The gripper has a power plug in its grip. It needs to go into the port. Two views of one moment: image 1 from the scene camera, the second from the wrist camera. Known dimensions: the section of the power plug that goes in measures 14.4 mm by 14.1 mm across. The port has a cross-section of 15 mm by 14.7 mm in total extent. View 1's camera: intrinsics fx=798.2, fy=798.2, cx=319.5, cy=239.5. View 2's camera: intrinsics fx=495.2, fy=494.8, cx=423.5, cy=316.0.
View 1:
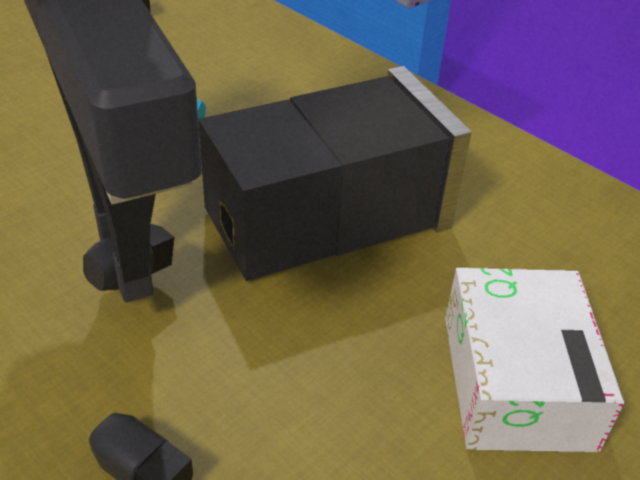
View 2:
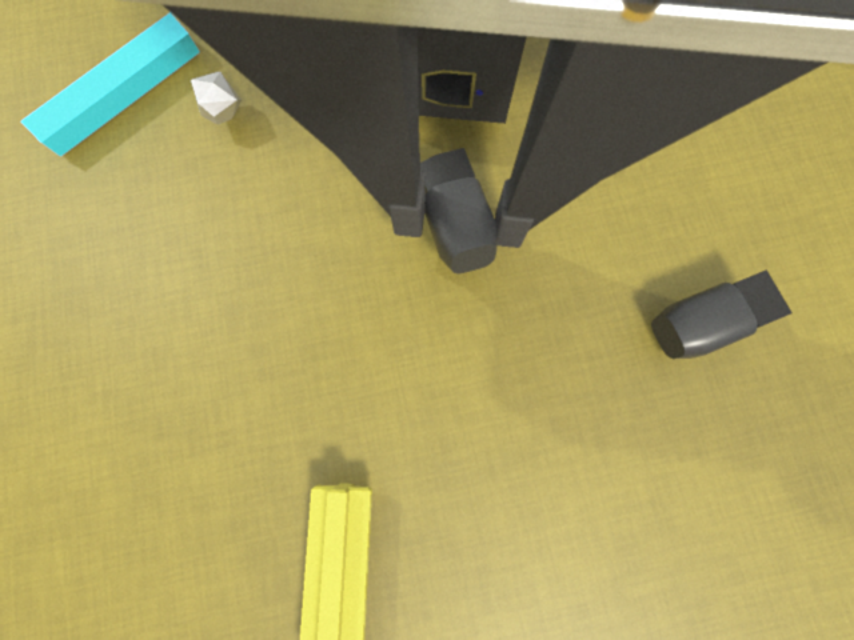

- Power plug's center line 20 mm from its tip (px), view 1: [121, 259]
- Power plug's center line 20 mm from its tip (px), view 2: [460, 221]
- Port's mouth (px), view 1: [227, 223]
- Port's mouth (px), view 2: [447, 89]
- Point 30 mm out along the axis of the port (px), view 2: [437, 174]
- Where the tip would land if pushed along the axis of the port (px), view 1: [227, 224]
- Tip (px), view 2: [440, 168]
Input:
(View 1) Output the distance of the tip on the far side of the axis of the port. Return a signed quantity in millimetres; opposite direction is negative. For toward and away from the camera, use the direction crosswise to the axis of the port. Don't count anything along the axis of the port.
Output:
-0.7
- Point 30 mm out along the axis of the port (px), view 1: [157, 242]
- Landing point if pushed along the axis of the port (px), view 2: [450, 89]
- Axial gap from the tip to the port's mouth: 28.0 mm
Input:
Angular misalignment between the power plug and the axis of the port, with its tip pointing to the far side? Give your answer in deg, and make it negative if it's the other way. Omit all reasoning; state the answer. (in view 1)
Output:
23
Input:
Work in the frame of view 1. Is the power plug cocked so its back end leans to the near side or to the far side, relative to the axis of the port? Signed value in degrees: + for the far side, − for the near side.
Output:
-23
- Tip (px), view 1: [162, 241]
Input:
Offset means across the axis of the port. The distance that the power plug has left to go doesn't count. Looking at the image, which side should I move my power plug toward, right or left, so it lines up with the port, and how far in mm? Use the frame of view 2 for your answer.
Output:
Left, 0.7 mm
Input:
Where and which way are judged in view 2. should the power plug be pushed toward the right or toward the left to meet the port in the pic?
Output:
toward the left
